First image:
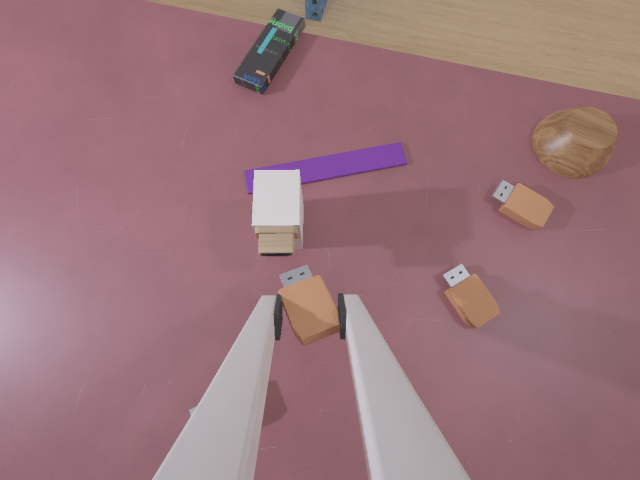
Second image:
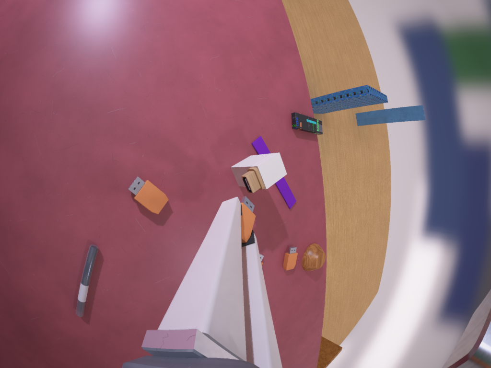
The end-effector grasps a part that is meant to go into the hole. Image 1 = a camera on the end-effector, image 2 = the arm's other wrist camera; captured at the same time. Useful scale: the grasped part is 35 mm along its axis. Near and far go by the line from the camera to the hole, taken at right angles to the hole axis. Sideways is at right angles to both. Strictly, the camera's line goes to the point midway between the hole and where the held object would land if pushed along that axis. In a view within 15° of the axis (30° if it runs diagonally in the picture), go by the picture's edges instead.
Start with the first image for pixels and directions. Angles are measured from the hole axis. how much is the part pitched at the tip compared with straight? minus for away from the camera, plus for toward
-27°
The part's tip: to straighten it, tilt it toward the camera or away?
Toward, by 27°.
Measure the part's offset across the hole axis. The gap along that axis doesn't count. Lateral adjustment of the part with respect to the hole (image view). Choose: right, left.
Left
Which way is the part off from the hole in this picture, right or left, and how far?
Right, 8 mm
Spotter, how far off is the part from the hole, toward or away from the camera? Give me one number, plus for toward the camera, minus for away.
+10 mm
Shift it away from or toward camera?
Away
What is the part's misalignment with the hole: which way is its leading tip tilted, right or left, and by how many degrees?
Left, 19 degrees
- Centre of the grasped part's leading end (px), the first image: (293, 271)
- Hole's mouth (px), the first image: (276, 254)
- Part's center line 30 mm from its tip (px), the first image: (317, 324)
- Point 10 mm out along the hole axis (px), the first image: (276, 274)
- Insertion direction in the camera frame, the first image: [-0.01, -0.96, 0.28]
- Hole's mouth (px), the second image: (246, 184)
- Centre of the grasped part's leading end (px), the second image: (248, 201)
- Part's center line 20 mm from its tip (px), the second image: (242, 221)
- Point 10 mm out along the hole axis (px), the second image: (238, 190)
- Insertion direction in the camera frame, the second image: [0.73, -0.49, 0.48]
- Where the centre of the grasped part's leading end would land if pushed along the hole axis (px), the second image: (257, 194)
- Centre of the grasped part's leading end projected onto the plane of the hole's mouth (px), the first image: (293, 250)
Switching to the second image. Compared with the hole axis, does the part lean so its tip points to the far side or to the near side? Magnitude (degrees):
Far side, 15°
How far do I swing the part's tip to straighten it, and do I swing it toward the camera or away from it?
15°, toward the camera
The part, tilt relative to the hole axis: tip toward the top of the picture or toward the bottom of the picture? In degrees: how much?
Up, 30°
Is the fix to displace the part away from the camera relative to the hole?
Yes
